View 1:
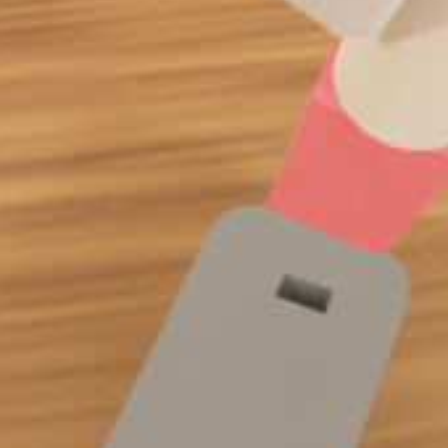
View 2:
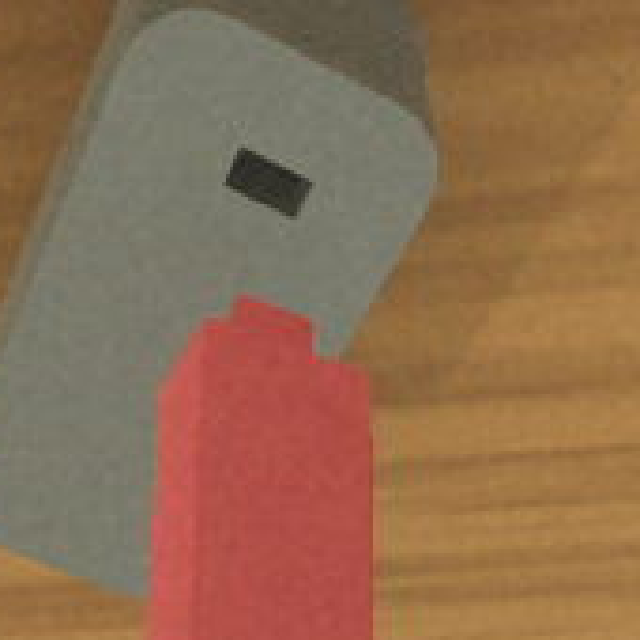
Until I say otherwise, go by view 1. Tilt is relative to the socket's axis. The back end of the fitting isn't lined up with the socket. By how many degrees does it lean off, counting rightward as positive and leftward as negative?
+5°

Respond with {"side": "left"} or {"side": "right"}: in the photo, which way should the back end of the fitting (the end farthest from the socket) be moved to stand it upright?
{"side": "left"}

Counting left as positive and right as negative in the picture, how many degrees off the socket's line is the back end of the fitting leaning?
-5°

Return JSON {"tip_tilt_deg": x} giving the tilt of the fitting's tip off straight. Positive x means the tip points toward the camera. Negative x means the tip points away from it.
{"tip_tilt_deg": -15}

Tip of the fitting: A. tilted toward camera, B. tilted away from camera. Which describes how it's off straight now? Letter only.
B

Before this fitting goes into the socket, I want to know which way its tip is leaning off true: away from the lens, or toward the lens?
Away from the lens
